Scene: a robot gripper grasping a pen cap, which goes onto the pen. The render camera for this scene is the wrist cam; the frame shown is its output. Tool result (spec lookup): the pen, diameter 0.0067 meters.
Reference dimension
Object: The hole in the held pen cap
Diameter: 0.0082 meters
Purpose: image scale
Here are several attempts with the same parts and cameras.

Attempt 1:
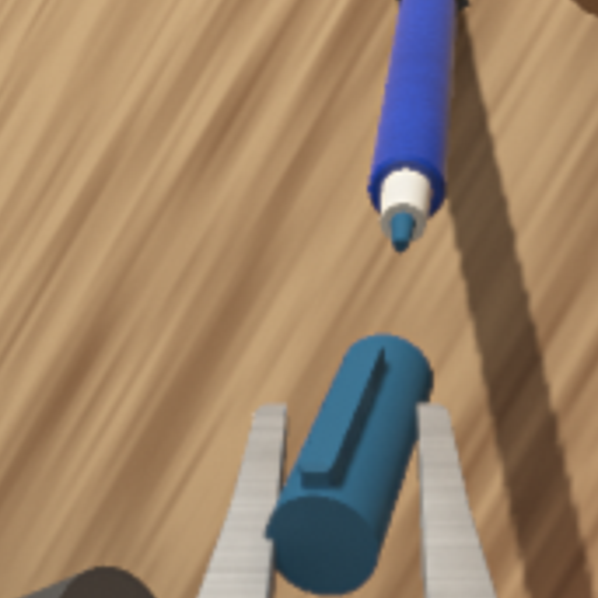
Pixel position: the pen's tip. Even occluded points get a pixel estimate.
(400, 245)
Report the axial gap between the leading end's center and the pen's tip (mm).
23

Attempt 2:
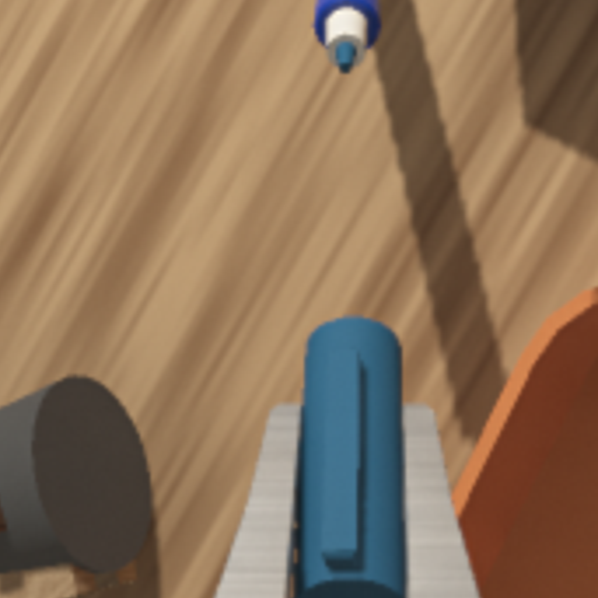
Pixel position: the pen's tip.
(345, 68)
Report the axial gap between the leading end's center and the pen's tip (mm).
63

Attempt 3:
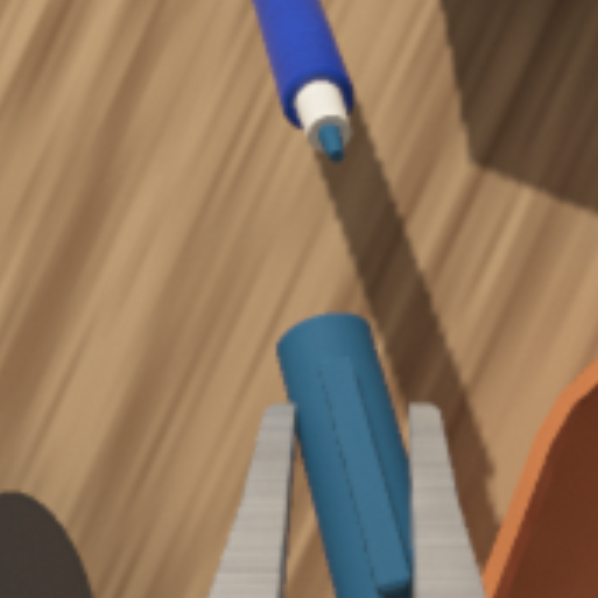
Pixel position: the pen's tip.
(336, 156)
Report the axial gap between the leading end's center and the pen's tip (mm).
37
